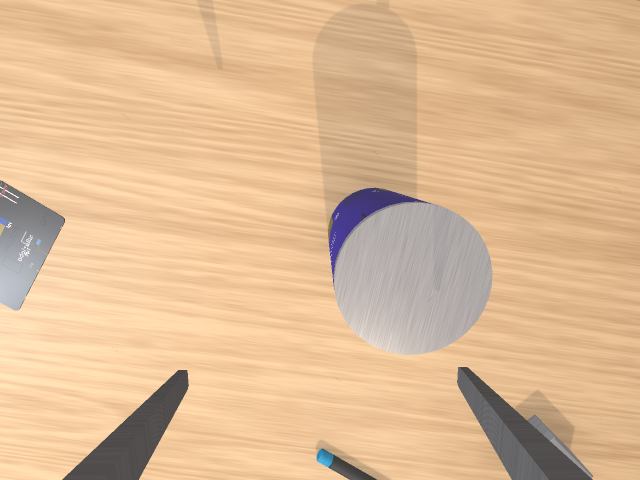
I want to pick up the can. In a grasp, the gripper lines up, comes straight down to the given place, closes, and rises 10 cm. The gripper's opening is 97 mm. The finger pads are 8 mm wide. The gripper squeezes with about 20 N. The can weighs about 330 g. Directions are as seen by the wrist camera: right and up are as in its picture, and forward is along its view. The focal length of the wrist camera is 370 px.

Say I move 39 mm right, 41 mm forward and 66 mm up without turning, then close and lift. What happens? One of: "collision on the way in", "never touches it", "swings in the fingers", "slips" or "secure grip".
slips

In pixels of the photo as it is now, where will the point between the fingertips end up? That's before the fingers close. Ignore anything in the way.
(404, 203)

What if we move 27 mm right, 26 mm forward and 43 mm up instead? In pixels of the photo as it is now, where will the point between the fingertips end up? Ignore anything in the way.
(384, 253)

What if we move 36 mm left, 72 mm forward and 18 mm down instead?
(256, 360)

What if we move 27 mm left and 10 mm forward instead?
(253, 368)
